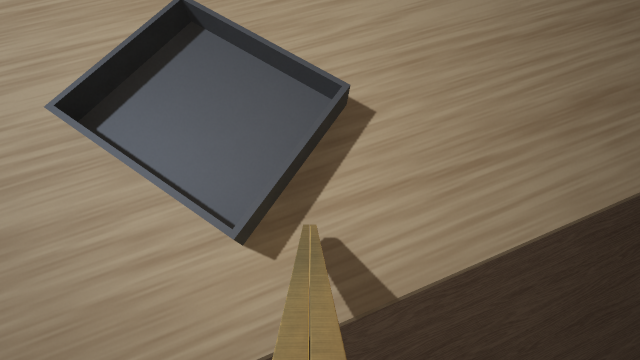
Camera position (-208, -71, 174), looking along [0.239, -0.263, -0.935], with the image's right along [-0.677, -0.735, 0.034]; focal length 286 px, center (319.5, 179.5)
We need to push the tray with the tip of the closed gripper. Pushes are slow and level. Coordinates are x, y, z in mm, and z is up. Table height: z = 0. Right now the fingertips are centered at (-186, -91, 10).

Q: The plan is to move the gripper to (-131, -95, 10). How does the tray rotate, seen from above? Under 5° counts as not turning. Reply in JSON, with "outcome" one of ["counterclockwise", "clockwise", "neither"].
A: {"outcome": "neither"}
